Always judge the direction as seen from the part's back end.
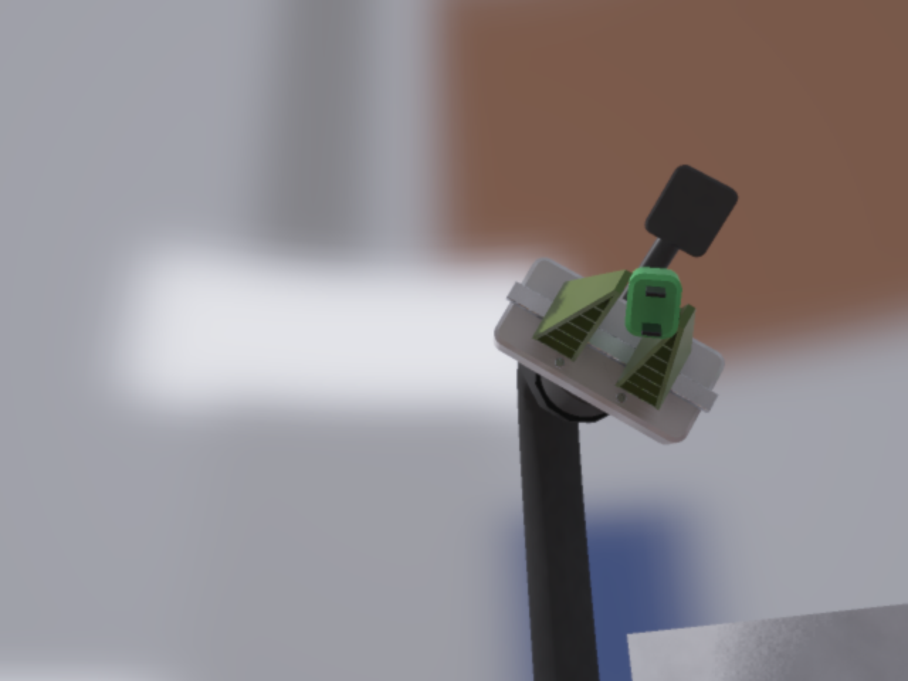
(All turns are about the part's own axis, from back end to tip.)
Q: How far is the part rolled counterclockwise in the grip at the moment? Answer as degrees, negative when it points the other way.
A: -25
